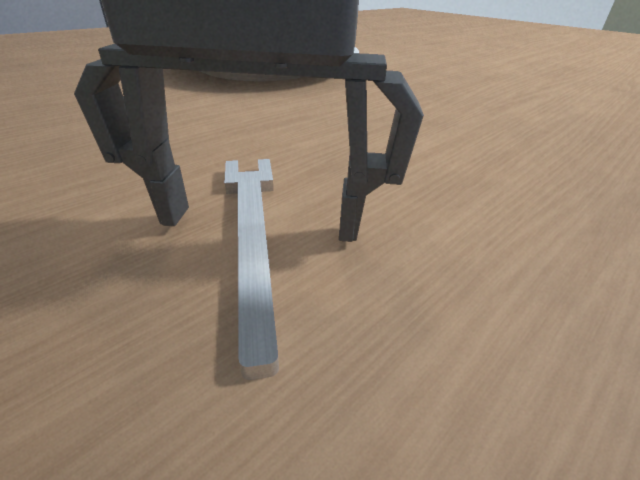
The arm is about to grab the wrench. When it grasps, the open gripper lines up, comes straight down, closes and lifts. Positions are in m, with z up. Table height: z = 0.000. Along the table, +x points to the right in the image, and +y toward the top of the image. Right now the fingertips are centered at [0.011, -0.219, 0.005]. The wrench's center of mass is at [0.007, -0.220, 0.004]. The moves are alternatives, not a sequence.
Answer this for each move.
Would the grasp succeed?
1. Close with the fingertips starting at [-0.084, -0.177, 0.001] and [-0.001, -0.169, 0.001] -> No.
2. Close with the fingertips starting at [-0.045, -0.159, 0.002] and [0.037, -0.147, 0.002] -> Yes.
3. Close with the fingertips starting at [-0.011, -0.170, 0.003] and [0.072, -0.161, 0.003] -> No.
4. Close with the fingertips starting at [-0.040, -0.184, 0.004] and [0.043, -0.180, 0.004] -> Yes.
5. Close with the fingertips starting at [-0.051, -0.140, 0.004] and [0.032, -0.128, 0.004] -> No.
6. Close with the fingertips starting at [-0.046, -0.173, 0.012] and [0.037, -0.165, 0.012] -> No.
